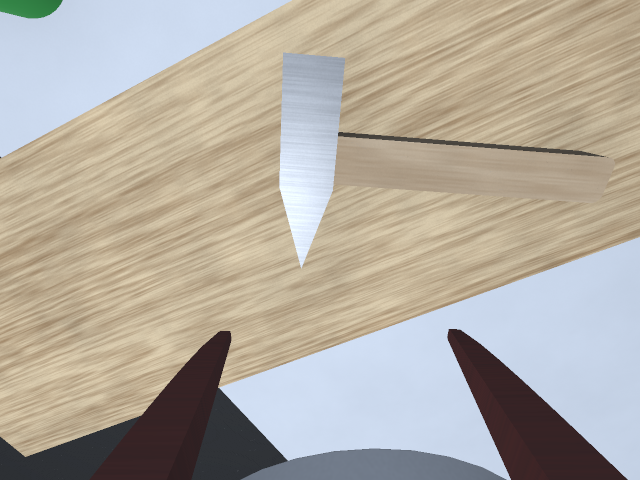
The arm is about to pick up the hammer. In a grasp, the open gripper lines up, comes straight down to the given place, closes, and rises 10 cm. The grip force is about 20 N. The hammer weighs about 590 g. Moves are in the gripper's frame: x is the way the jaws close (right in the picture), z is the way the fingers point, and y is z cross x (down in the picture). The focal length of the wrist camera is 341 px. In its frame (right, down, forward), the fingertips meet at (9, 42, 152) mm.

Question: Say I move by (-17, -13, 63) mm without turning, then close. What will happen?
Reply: It swings in the fingers, since they grip too far from its center of mass.

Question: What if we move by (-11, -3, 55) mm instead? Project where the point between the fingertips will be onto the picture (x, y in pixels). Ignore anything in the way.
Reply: (314, 269)

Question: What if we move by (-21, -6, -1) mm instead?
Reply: (292, 326)

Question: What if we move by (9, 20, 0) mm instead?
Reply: (358, 367)

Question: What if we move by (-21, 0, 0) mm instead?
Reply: (293, 334)
